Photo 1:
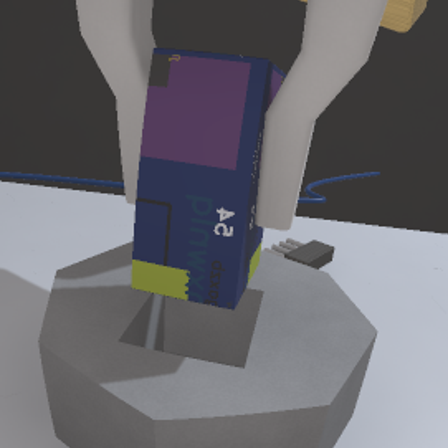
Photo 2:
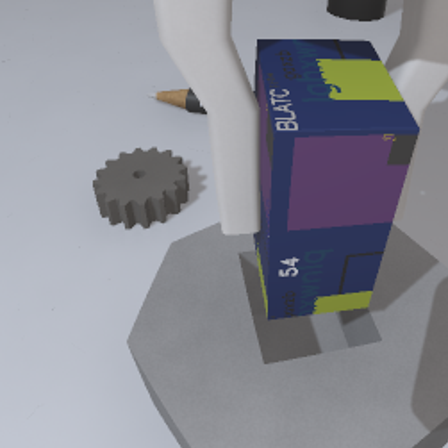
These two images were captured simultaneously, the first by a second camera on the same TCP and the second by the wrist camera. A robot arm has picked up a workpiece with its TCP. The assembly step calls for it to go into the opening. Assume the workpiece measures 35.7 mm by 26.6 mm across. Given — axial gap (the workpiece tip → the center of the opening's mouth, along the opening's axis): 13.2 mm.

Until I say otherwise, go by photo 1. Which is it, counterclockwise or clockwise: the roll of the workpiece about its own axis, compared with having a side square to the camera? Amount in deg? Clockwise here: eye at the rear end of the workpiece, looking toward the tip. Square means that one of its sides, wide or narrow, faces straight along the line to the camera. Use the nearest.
14° clockwise
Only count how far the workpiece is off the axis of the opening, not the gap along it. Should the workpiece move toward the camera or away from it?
away
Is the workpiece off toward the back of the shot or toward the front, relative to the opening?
Toward the front
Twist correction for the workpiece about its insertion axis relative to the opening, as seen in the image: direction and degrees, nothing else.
counterclockwise 3°
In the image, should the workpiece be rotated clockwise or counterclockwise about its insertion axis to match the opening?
counterclockwise
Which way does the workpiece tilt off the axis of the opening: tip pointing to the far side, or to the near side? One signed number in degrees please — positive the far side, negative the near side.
-6
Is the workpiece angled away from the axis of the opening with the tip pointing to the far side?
no
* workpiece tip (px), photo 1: (201, 275)
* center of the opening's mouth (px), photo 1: (198, 314)
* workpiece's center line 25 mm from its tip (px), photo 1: (210, 186)
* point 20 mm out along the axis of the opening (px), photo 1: (204, 251)
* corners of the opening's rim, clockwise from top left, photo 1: (166, 272), (264, 291), (244, 368), (117, 341)
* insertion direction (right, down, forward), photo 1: [-0.16, 0.94, 0.32]
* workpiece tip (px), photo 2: (305, 261)
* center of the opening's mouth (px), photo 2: (304, 294)
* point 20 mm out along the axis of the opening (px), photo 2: (307, 245)
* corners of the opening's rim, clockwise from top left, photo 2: (238, 252), (338, 238), (382, 340), (264, 364)
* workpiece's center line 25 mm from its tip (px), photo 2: (313, 195)
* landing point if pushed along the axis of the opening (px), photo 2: (303, 292)
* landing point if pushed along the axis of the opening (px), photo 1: (198, 315)
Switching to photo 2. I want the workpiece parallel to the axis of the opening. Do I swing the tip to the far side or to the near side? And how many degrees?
5° to the near side
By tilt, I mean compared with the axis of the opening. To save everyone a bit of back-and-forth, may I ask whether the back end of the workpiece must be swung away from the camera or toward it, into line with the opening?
Away
